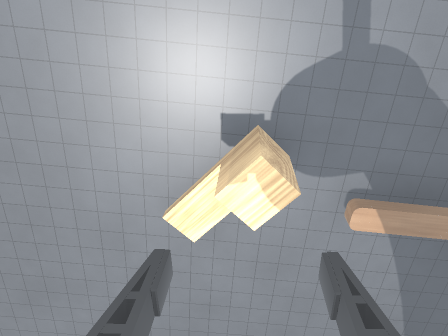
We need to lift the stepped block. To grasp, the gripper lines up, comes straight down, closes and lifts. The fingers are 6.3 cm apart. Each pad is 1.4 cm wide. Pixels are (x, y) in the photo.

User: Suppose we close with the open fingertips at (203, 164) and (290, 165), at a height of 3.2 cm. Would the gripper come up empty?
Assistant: Yes
